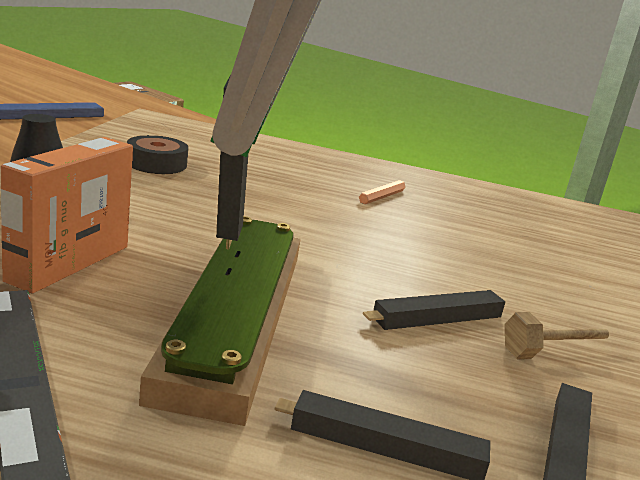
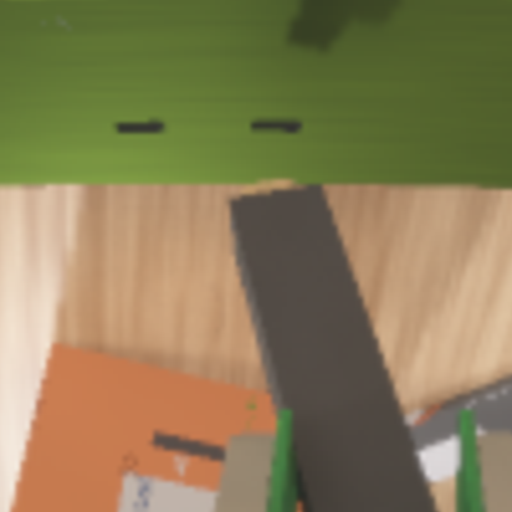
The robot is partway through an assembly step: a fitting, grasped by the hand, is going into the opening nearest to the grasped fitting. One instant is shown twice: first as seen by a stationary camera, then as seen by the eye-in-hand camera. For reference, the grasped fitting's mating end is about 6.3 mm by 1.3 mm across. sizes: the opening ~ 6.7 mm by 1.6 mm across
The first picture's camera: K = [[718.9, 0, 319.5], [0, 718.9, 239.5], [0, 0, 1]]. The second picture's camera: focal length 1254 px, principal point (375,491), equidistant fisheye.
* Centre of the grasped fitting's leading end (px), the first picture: (228,244)
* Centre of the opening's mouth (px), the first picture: (228,271)
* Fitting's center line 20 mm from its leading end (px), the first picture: (231,201)
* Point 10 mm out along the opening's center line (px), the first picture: (231,248)
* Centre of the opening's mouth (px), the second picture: (276,126)
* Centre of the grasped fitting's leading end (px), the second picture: (266,185)
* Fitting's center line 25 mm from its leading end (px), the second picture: (308,322)
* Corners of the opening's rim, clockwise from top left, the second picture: (249,120), (302,121), (302,132), (250,131)
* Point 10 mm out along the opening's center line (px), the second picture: (270,172)
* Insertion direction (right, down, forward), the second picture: [0.00, -0.77, 0.64]
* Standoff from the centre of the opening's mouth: 11.1 mm
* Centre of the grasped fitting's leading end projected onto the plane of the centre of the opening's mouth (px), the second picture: (272,134)
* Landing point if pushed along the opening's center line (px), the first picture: (225,270)

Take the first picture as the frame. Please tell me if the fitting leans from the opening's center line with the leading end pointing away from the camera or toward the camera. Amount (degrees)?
14 degrees away

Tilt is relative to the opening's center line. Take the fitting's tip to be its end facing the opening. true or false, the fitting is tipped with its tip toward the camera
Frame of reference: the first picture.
false

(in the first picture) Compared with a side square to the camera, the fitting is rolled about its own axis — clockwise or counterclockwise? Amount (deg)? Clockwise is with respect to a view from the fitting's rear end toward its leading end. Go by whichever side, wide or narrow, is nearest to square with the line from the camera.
Unclear from this view: probably between 17 degrees clockwise and 12 degrees counterclockwise. I'd look again from closer, or from another side.

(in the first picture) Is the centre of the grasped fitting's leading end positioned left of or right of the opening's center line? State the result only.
Left

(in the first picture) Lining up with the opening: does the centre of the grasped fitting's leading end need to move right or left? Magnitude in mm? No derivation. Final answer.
1.1 mm right
